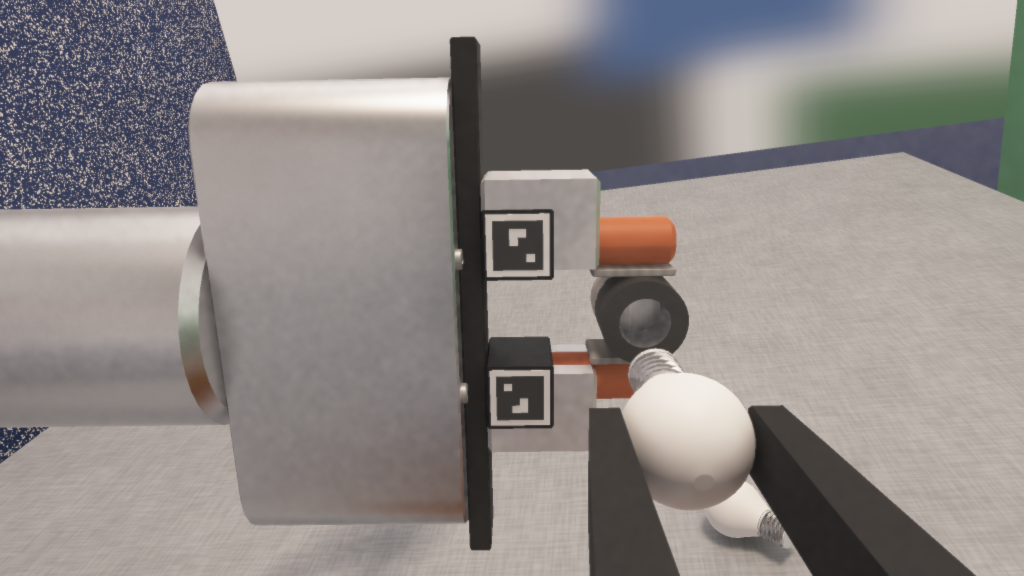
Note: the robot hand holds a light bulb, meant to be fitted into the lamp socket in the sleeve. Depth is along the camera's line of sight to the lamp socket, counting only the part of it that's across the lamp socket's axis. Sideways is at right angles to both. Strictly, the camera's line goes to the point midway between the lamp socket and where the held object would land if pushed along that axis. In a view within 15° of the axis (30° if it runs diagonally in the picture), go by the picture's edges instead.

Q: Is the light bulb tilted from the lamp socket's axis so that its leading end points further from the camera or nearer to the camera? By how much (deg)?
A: nearer, 6.2°

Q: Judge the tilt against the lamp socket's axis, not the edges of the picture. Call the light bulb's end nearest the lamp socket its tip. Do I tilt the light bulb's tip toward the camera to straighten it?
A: No.
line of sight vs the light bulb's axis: 31.7°
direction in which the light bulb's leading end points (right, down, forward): [-0.02, -0.37, 0.93]
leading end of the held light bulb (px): [653, 370]
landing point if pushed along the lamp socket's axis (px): [642, 350]
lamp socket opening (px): [645, 323]
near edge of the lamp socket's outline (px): [633, 302]
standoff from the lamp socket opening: 12.5 mm
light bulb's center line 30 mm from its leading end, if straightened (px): [686, 434]

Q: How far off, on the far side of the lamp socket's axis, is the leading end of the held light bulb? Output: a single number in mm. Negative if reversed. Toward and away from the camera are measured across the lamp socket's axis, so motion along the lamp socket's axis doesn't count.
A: 6.0

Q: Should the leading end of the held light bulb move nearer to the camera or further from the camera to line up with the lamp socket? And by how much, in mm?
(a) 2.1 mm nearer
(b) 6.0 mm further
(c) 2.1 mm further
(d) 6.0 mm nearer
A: d
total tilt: 6.5°
